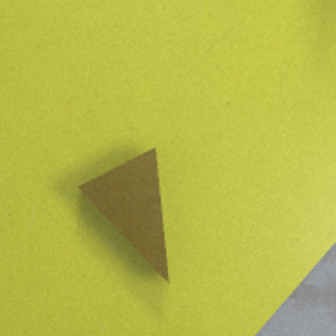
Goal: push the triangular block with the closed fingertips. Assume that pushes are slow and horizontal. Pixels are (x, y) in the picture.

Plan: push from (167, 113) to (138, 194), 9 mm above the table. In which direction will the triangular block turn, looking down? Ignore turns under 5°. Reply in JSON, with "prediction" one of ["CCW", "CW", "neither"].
{"prediction": "neither"}
